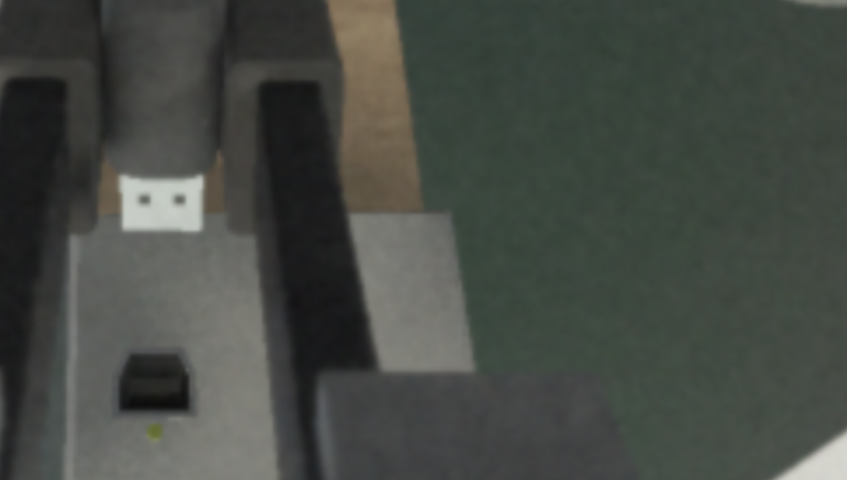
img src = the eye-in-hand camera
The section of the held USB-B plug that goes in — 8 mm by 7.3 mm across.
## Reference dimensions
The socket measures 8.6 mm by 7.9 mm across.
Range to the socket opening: 20.8 cm
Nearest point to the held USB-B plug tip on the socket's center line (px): (155, 192)

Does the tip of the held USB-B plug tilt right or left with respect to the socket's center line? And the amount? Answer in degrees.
0.0 deg
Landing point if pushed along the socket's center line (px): (159, 391)

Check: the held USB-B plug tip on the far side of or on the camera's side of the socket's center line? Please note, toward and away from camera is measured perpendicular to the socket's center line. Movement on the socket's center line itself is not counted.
Camera's side
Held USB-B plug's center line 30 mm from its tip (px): (163, 12)
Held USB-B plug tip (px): (161, 202)
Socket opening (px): (154, 382)
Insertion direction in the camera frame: [-0.01, 0.63, 0.78]

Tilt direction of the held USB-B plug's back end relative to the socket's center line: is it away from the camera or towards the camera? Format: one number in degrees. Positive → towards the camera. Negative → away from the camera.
0.0
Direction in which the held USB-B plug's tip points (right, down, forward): [-0.01, 0.63, 0.78]
